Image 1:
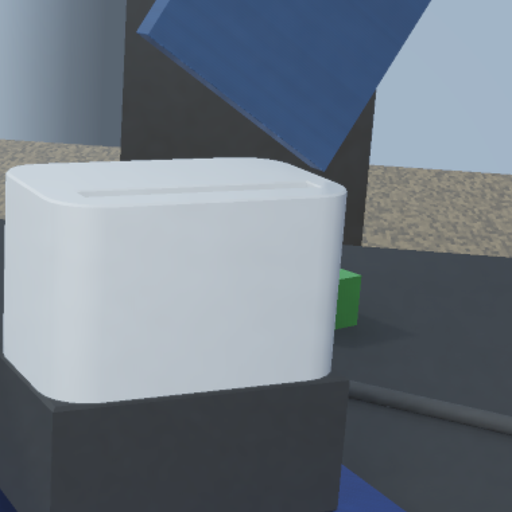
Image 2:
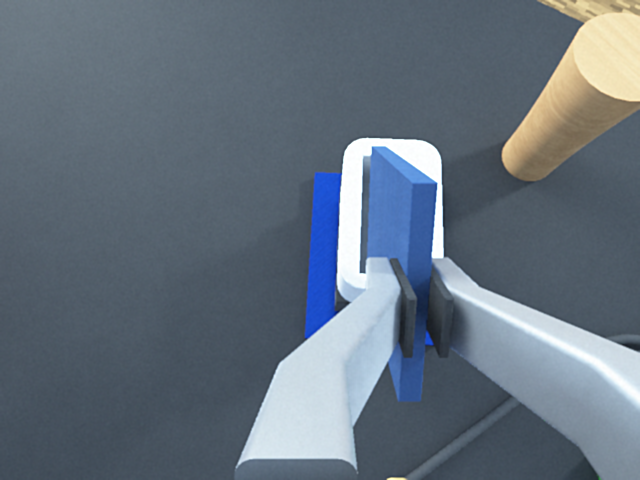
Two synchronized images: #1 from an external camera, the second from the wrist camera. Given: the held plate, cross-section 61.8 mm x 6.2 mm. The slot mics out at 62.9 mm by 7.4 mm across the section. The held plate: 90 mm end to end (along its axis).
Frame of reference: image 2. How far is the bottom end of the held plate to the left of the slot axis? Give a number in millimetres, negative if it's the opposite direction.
-4
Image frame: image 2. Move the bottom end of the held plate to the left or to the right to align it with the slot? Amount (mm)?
4 mm left
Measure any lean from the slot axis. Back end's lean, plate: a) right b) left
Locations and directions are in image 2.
a
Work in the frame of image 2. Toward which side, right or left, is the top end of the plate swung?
right
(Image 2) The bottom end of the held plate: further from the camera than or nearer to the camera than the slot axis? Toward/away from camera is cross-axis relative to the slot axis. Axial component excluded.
nearer
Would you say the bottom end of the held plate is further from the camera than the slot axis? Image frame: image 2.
no
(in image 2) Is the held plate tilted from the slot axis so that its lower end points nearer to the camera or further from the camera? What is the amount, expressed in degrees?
32° further
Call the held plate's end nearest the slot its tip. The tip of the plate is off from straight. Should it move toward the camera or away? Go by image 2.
toward
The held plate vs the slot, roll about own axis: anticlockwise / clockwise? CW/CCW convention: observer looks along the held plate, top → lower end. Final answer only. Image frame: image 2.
anticlockwise
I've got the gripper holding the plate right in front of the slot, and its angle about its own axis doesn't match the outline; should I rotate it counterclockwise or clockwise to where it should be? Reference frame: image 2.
Rotate it 3° clockwise.
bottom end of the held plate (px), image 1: (233, 104)
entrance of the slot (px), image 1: (201, 188)
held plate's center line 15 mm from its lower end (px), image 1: (266, 52)
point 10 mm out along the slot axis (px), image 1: (203, 148)
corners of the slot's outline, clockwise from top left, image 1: (75, 190), (306, 180), (320, 186), (86, 196)
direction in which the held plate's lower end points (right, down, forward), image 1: [-0.53, 0.85, 0.00]
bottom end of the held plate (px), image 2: (375, 215)
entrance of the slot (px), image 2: (368, 212)
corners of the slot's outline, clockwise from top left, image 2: (362, 154), (376, 155), (374, 274), (358, 273)
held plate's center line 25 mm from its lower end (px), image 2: (383, 230)
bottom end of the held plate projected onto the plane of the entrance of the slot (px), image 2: (371, 228)
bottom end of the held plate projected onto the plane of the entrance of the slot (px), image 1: (228, 185)
